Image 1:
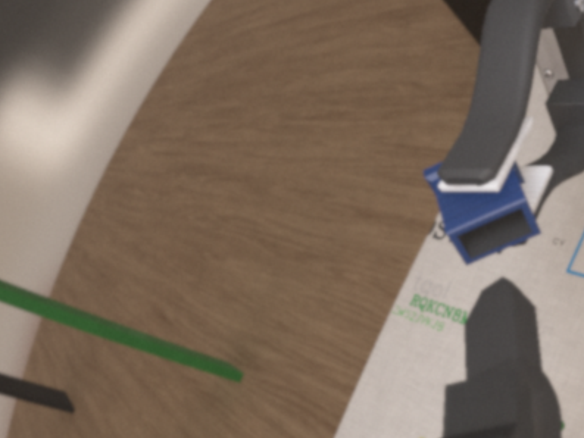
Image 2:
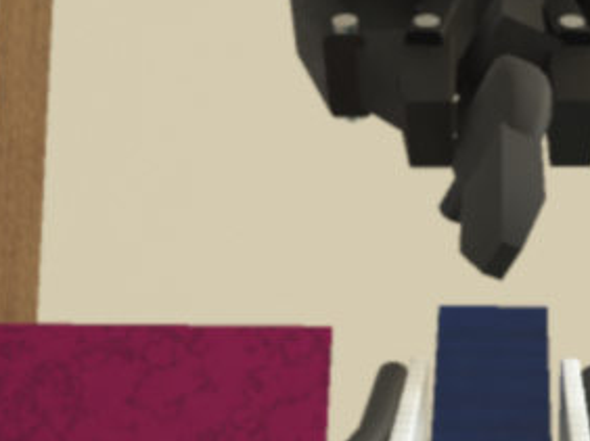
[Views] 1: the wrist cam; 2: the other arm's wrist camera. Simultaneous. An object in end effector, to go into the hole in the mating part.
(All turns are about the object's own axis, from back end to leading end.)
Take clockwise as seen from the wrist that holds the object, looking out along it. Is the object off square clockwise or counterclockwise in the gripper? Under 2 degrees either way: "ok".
Counterclockwise

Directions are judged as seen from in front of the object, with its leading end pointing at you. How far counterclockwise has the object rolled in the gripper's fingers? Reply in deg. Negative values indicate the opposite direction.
-26

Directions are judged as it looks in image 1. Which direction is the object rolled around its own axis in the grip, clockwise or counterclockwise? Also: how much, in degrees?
Counterclockwise, 26 degrees

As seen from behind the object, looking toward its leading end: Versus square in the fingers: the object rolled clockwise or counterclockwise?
Counterclockwise

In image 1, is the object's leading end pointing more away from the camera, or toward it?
Away
